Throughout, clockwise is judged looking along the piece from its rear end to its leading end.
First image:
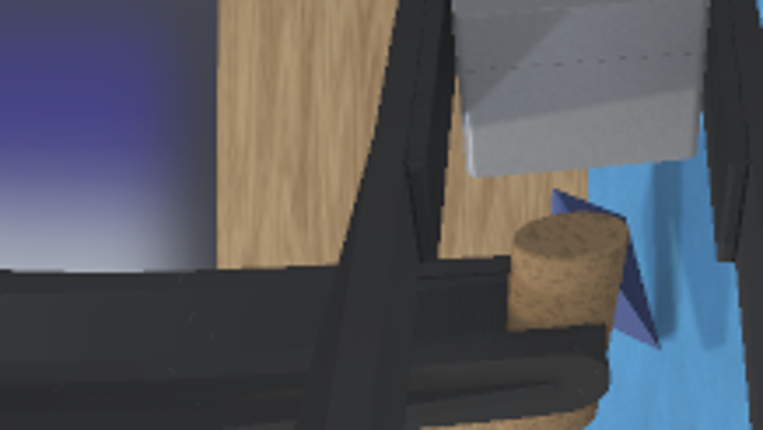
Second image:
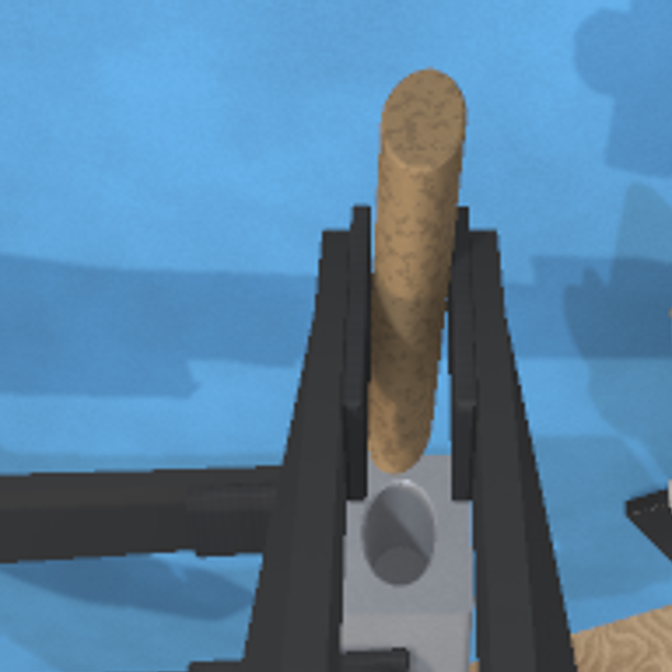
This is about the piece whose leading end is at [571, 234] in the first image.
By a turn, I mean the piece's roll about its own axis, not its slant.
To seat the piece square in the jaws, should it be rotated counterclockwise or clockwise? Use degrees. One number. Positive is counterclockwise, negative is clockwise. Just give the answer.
7

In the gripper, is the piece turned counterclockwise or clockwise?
Clockwise
